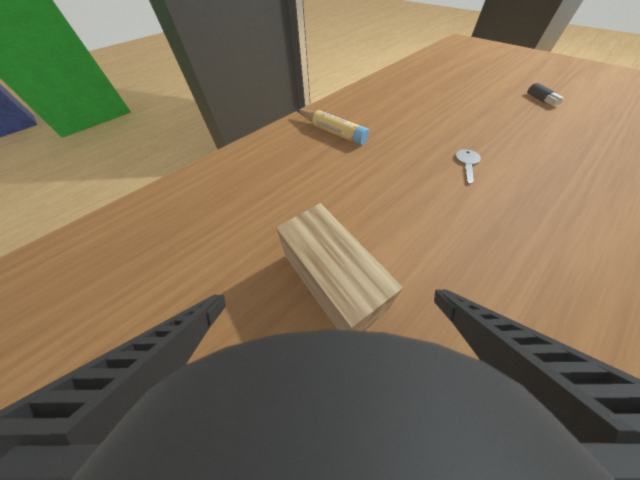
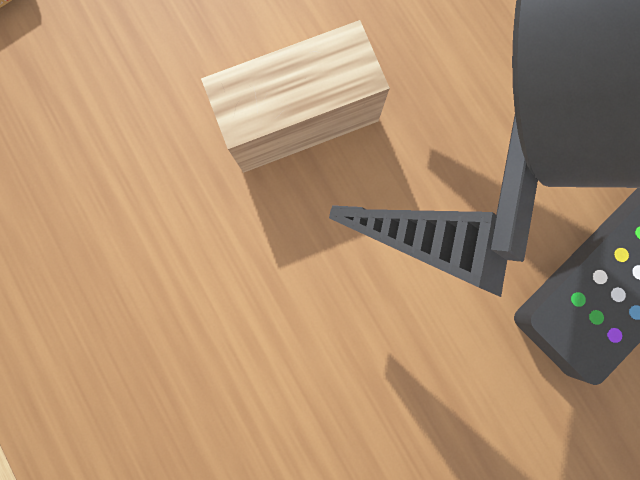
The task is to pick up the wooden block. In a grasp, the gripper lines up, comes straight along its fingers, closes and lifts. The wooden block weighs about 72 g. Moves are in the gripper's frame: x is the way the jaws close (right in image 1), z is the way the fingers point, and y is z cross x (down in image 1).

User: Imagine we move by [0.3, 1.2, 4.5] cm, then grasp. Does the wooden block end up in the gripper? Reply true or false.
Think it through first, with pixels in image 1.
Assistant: Open fingertips: [258, 282] and [406, 279]
Their height above the table: 1.2 cm
Way in: clear.
The fingers overlap it by 4.6 cm from their tips.
Width at the pads: 5.2 cm
Once gripped, the pads press on it about 5° from head-on.
Weight: about 72 g
Center of mass: [333, 268]
The pads can hold that.
Answer: true

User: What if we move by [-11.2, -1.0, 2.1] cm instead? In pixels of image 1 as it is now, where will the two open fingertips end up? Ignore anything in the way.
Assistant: [53, 271] and [226, 266]

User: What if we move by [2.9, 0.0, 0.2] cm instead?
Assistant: [283, 296] and [490, 291]

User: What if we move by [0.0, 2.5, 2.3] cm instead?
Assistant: [246, 316] and [413, 313]

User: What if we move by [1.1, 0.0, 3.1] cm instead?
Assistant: [262, 275] and [428, 271]

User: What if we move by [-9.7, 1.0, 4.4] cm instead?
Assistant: [119, 284] and [264, 280]

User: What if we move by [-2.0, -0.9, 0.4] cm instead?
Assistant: [187, 282] and [391, 277]

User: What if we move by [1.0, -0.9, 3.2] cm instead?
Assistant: [260, 260] and [428, 256]
